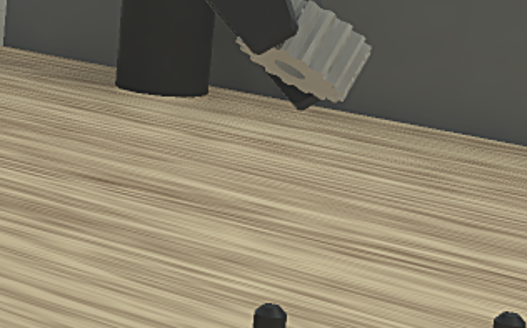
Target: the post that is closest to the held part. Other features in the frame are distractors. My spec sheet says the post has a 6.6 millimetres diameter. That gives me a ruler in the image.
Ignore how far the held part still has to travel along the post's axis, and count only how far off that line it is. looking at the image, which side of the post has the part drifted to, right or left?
left

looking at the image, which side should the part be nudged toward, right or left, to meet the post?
right

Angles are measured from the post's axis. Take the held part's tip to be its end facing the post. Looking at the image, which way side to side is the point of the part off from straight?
Left

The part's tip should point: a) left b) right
b

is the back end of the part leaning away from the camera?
yes
